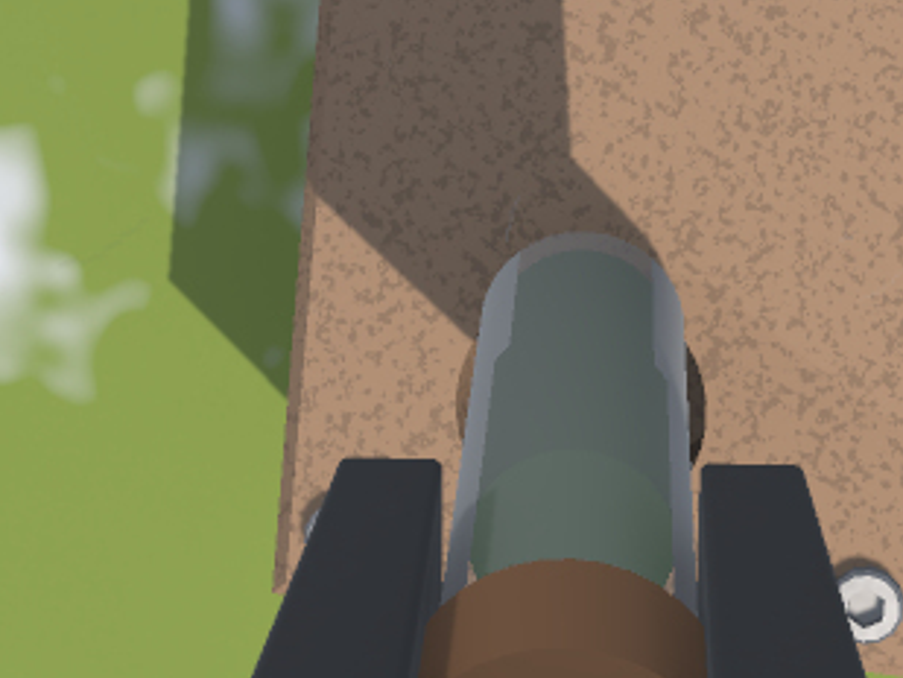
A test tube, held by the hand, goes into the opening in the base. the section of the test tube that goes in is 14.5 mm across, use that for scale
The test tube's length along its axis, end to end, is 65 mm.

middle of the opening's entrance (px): (580, 409)
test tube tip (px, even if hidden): (582, 321)
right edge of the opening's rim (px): (706, 412)
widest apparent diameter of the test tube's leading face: 181 px
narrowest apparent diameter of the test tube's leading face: 167 px
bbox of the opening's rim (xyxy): [455, 283, 706, 533]
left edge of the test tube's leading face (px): (491, 324)
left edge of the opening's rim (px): (455, 405)
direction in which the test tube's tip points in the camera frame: [0.00, -0.34, 0.94]
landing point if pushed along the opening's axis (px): (586, 318)

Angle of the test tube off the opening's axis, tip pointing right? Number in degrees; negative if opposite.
-8

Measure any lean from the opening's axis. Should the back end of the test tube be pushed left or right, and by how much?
Left, 8°

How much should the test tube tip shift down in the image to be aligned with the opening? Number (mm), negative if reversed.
6.7

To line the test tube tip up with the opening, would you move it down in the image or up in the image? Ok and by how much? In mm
down, 6.7 mm

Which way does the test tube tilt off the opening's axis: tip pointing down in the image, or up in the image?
up
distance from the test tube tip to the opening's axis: 6.7 mm
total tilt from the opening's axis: 15°
